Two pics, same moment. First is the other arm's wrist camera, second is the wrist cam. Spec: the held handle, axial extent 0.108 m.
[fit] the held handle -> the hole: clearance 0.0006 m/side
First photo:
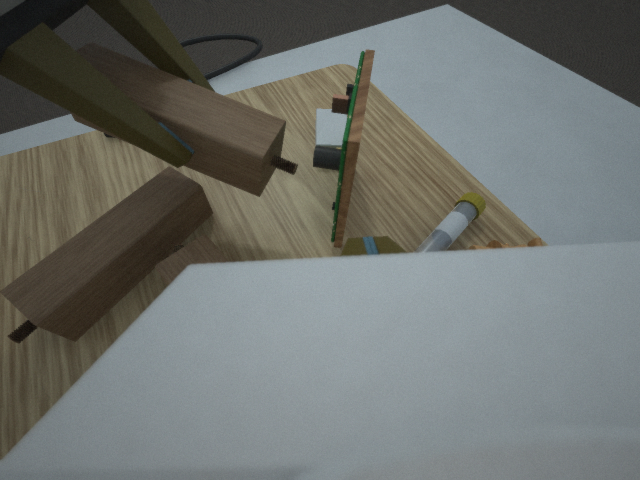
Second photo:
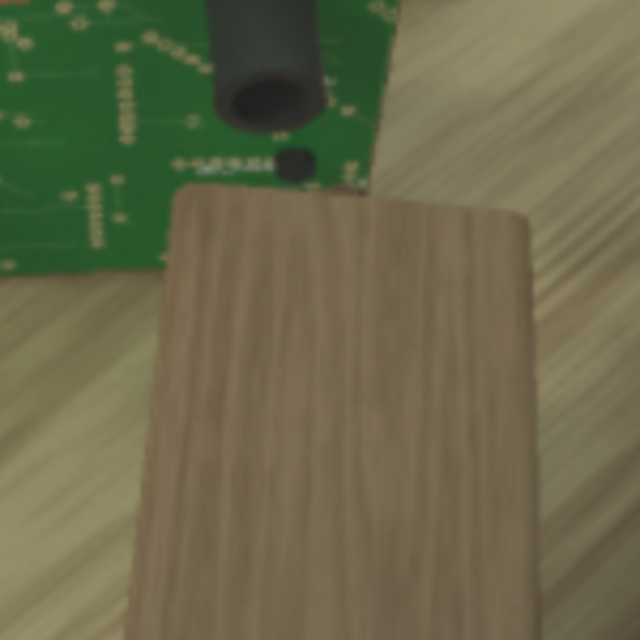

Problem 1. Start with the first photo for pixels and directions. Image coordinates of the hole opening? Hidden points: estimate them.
(314, 156)
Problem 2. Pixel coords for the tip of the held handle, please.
(295, 169)
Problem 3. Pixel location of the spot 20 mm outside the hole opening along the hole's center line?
(274, 150)
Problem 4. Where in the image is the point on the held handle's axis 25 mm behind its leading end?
(247, 150)
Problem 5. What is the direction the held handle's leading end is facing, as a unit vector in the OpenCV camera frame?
[0.93, 0.37, 0.03]
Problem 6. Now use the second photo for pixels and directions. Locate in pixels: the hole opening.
(270, 102)
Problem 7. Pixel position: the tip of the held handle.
(344, 205)
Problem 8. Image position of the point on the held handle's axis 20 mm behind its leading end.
(337, 383)
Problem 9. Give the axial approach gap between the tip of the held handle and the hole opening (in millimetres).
8.1
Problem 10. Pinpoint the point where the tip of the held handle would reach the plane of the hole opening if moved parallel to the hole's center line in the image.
(335, 130)
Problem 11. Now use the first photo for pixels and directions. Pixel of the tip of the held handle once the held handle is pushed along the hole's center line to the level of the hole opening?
(312, 172)
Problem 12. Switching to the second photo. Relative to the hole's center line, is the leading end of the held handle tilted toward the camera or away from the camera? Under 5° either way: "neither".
Away
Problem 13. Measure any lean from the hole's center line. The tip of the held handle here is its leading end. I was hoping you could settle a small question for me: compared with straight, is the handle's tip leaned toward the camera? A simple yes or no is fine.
No
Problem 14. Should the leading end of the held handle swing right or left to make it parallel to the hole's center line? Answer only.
Left
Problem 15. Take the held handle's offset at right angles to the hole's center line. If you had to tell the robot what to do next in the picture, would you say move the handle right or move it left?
I'd say move it left.
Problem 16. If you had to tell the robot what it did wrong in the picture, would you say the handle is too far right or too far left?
I'd say it's too far right.
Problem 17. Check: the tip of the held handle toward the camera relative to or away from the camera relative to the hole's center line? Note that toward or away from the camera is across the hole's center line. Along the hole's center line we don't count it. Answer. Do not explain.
Away
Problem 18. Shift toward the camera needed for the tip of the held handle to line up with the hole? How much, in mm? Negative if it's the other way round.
5.4
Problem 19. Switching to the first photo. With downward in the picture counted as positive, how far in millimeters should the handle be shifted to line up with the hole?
-7.6 mm
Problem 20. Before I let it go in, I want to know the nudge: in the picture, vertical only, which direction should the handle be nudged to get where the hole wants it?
Up
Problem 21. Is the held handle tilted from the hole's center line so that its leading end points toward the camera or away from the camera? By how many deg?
2° away
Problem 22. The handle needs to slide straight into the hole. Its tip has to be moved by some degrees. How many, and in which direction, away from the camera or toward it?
2 degrees, toward the camera.
